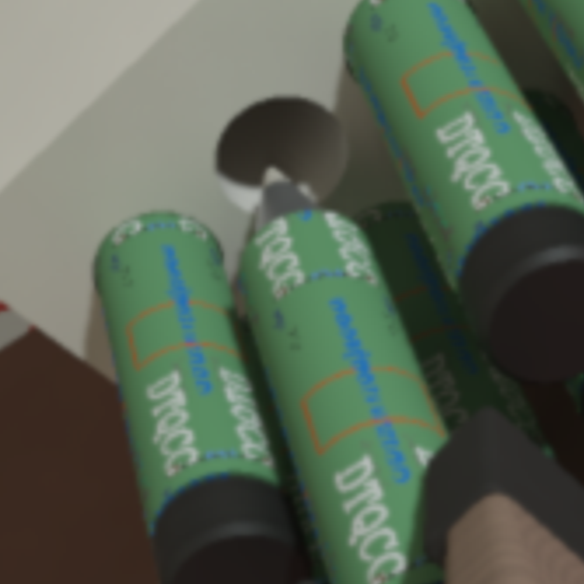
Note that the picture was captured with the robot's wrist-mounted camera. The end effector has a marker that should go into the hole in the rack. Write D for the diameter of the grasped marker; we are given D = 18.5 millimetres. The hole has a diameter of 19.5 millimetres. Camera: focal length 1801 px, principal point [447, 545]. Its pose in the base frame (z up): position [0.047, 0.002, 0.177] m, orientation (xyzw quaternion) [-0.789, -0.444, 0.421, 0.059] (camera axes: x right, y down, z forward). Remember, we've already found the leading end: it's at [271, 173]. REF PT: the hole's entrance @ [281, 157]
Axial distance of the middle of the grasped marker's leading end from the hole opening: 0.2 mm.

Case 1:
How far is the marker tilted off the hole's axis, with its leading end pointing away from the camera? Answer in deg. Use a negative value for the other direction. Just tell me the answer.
-1
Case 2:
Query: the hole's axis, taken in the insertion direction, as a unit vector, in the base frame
[-1.00, 0.00, 0.00]
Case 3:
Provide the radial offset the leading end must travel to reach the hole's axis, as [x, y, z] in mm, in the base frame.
[0.0, 2.7, 0.8]
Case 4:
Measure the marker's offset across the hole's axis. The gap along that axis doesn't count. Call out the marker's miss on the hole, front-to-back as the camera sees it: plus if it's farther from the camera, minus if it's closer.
+1.8 mm
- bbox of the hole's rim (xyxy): [214, 96, 347, 216]
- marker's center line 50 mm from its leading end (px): [346, 382]
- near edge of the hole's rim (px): [260, 100]
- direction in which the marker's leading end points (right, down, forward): [-0.26, -0.67, 0.70]
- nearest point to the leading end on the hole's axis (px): [281, 158]
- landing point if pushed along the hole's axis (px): [271, 173]
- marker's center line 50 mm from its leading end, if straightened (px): [344, 376]
